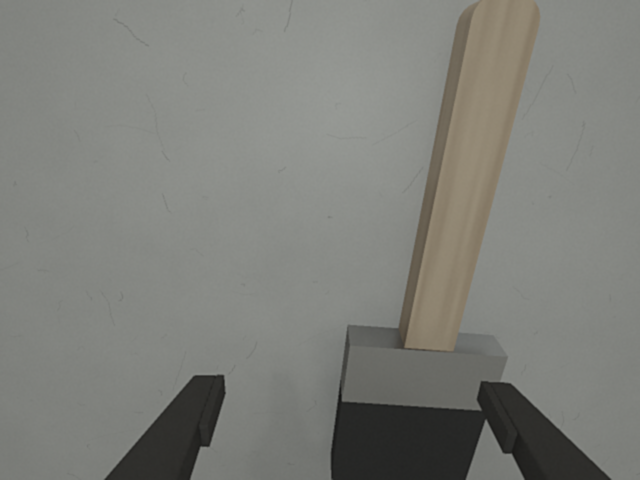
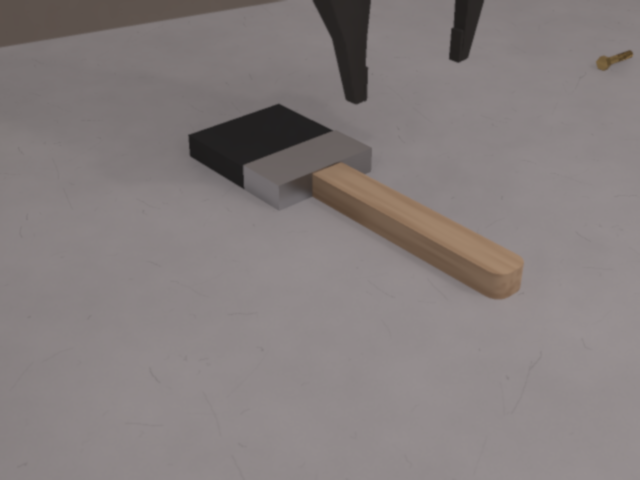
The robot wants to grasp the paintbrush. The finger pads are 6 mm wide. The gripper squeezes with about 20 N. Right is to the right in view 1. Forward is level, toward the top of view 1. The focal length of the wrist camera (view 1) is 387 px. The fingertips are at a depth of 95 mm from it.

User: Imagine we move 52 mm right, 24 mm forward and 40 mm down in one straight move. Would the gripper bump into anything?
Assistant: No.

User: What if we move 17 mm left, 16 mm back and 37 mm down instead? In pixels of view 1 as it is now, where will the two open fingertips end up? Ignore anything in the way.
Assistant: (205, 342) and (382, 347)

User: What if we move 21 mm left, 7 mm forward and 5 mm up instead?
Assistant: (124, 373) and (399, 380)

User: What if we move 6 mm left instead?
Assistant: (202, 383) and (455, 389)

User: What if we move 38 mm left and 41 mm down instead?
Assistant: (140, 297) and (321, 301)

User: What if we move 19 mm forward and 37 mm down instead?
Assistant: (246, 249) and (441, 254)
